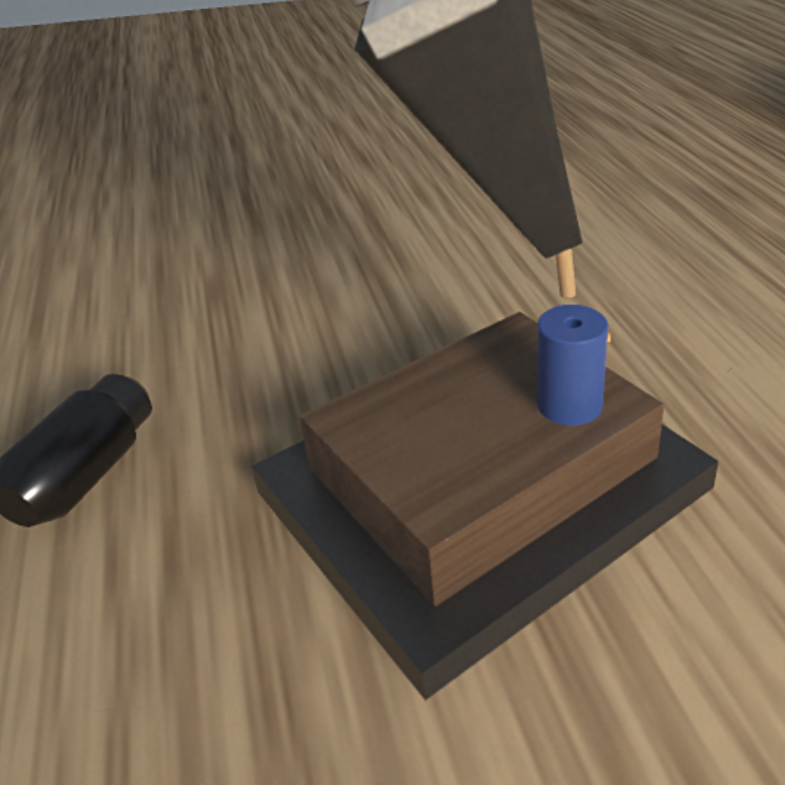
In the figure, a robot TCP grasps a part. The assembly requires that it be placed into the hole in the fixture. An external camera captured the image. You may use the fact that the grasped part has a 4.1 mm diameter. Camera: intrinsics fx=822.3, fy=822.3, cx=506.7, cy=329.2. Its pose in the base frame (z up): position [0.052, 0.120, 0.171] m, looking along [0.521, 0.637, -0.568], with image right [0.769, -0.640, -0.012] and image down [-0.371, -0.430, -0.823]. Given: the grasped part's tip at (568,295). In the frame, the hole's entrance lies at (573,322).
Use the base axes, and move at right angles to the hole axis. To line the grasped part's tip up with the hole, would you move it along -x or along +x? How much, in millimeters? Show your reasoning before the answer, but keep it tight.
Move right ≈ 1.5 mm, along [0.71, -0.70, 0.00]
Move farther from the camera ≈ -9.1 mm, along [0.70, 0.71, 0.00]
x: 1.5 × 0.71 + -9.1 × 0.7 = -5.3 mm
Answer: 5.3 mm -x
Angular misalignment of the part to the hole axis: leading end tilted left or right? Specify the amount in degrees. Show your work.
Leading end at (568,295)
10 mm back along its center line: (564,262)
If it were straight, that would be at (569,261)
The difference has a component of 4.7 px left
At about 4.03 px/mm, that's 4.7 / 4.03 = 1.2 mm
Its upper end leans asin(1.2 / 10) = 7° that way, so its leading end points right
Answer: 7° right
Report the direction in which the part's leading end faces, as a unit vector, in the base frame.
[0.13, -0.04, -0.99]
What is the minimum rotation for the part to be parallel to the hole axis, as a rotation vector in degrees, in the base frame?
[2, 7, 0]
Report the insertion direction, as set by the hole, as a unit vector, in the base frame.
[0.00, 0.00, -1.00]
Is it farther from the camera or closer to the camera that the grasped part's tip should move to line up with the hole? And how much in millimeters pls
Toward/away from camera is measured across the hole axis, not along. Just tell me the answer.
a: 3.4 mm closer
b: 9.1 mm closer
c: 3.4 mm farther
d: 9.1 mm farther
b
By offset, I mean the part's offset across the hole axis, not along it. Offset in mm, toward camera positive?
-9.1 mm
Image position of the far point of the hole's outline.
(573,317)
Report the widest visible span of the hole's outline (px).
17
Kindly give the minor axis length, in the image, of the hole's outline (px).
10
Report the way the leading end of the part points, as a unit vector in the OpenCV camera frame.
[0.13, 0.78, 0.61]
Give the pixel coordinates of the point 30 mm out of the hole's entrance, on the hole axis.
(577,213)
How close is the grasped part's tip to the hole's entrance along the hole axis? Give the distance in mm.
2.3 mm
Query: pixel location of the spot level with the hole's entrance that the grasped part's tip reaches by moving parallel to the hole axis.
(567,302)
